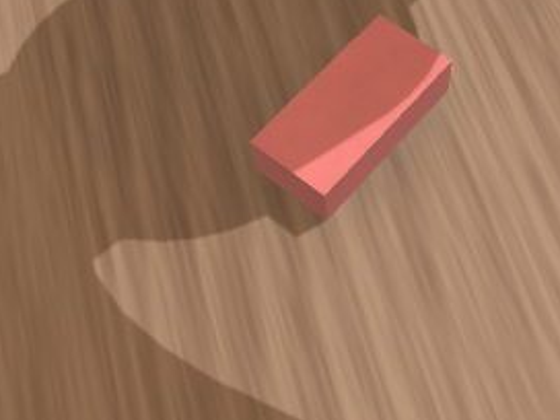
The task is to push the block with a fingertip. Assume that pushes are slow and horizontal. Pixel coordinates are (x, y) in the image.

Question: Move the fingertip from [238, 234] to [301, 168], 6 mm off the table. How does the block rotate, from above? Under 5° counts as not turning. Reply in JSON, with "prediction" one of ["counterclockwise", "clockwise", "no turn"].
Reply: {"prediction": "no turn"}
